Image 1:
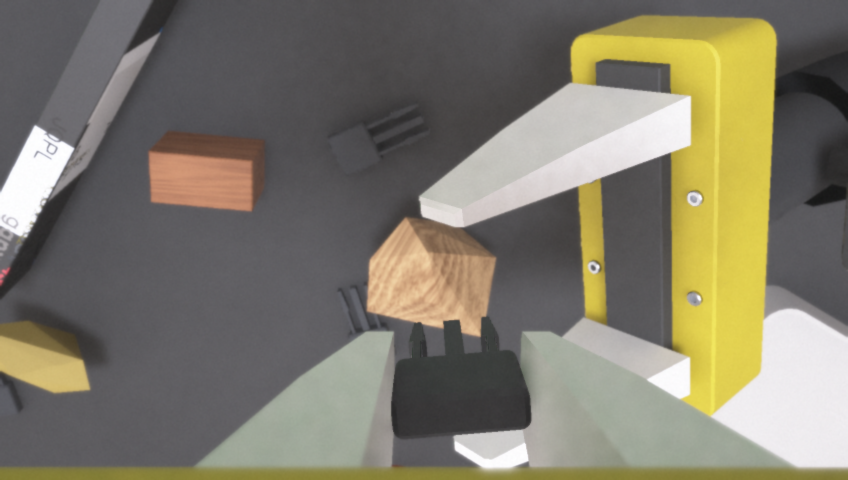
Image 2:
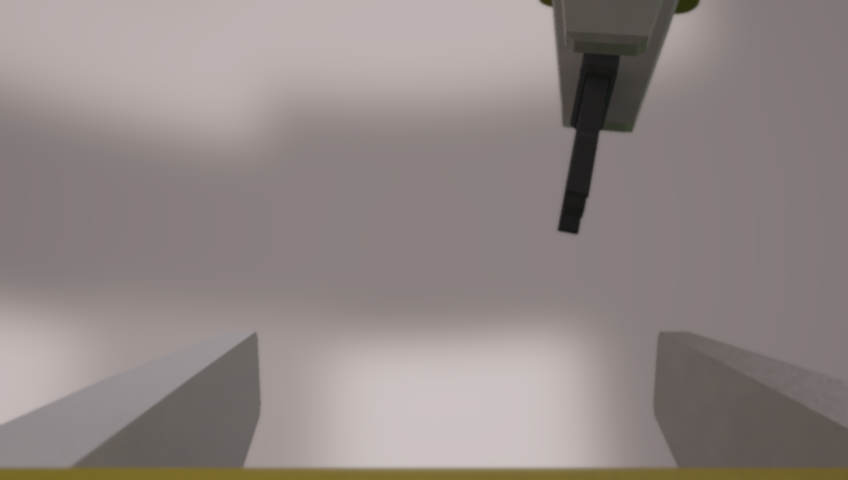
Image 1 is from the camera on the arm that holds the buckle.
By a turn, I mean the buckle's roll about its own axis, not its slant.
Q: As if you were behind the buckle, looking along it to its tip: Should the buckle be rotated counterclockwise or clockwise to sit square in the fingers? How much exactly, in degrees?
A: clockwise, 5°
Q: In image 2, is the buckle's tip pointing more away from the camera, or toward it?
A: toward
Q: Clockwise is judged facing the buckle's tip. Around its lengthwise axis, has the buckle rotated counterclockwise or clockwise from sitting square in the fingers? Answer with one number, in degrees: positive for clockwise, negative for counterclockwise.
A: 5
